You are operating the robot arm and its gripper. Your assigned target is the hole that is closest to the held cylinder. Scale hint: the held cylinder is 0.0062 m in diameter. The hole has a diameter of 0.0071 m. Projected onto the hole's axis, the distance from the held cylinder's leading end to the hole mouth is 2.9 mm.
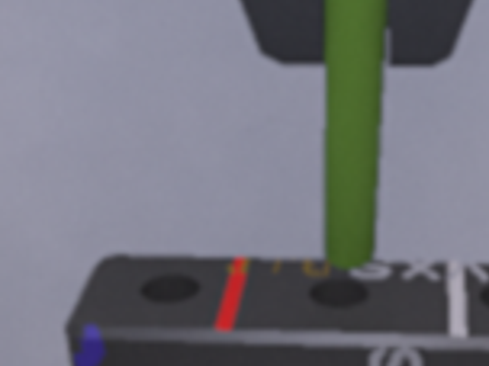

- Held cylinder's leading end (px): (349, 253)
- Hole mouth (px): (339, 293)
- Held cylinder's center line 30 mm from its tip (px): (355, 26)
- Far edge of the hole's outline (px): (339, 278)
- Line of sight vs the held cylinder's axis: 49°
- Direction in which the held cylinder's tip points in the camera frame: [-0.03, 0.64, 0.77]
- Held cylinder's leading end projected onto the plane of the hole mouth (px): (349, 274)
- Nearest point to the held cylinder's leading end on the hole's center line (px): (338, 271)
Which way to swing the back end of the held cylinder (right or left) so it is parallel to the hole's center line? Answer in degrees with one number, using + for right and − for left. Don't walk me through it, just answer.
-1
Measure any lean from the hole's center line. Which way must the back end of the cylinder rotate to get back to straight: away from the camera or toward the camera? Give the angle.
Away from the camera, 14°
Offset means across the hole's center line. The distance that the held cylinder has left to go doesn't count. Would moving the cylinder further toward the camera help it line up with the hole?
Yes
